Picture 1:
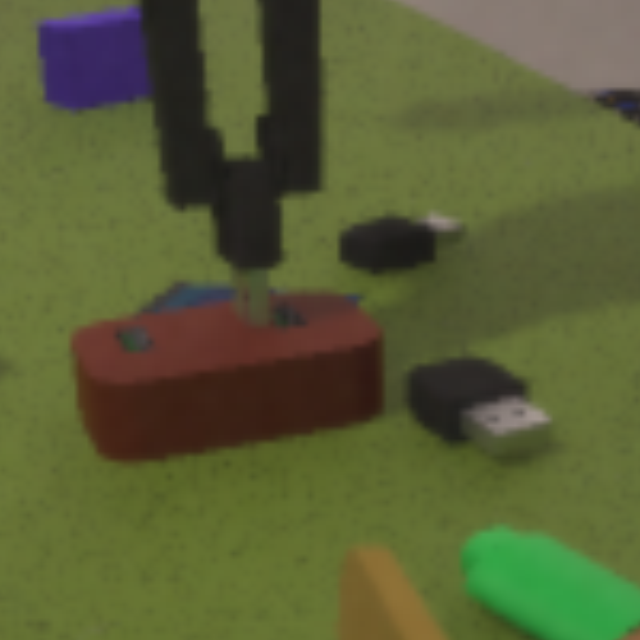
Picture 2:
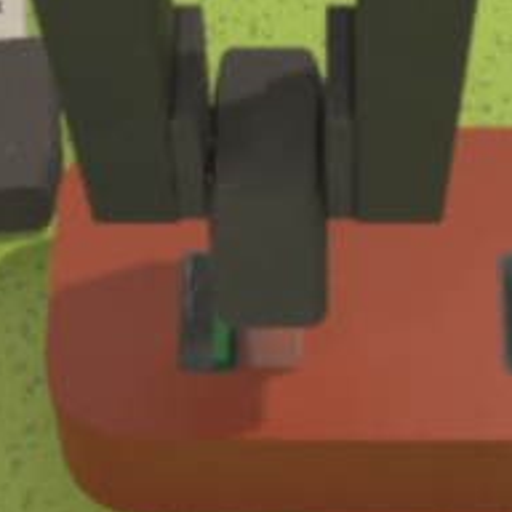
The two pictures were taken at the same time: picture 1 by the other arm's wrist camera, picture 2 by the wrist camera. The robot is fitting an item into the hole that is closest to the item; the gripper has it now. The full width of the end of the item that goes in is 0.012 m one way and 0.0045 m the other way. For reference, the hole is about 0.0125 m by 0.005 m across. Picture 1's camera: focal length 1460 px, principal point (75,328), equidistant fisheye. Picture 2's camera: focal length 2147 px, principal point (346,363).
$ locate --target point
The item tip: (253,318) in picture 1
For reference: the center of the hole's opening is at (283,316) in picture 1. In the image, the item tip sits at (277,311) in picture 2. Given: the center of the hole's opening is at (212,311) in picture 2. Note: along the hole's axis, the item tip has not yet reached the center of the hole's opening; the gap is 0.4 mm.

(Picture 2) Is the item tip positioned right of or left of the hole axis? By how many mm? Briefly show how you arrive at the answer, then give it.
Leading end at (277,311), hole at (212,311)
Gap along the axis ≈ 0.4 mm
Pushed straight in, it lands at (277,313)
Its miss has a component of 65.0 px right
Scale that way ≈ 10.77 px/mm
Offset = 65.0 / 10.77 = 6.0 mm
Final answer: 6.0 mm right

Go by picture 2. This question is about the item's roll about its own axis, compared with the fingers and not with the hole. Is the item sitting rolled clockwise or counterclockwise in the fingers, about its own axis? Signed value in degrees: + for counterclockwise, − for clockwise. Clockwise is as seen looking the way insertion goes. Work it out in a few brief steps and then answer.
Across its leading end, its midline runs from (253,311) to (301,311)
Square in the fingers, that would run from (253,311) to (301,311)
So it's rolled about 0°
Final answer: 0

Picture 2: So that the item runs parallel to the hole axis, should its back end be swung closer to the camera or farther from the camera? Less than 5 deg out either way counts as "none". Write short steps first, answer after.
If it were straight, the item would be seen about 32° from end-on
It's seen about 30° from end-on
Its back end leans 32 - 30 = 2° closer to the camera, so its leading end points farther from the camera
Final answer: none

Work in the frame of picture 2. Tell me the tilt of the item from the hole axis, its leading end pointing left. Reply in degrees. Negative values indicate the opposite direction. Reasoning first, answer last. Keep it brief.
Leading end at (277,311)
30 mm back along its center line: (266,125)
If it were straight, that would be at (271,112)
The difference has a component of 5.4 px left
At about 12.4 px/mm, that's 5.4 / 12.4 = 0.4 mm
Its back end leans asin(0.4 / 30) = 1° that way, so its leading end points right
Final answer: -1

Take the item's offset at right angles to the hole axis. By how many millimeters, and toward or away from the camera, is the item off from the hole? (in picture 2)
0.7 mm toward the camera.
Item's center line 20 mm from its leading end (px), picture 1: (246,218)
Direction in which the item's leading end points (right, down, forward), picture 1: [0.10, 0.95, 0.29]
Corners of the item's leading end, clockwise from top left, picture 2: (254,256), (302,256), (300,368), (251,368)
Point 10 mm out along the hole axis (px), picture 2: (207,250)
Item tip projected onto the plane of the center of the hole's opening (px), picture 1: (253,320)
